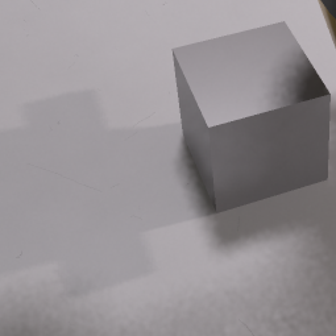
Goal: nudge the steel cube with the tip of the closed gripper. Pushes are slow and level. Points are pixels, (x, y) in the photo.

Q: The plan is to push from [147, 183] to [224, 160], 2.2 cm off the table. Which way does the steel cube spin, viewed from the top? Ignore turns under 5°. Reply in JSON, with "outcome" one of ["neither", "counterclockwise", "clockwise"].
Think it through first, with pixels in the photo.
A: In the photo, it goes mostly right.
The center of mass is at [251, 115].
The push's line passes below the center of mass.
Pushing right, below the center of mass, turns it counterclockwise.
Answer: {"outcome": "counterclockwise"}
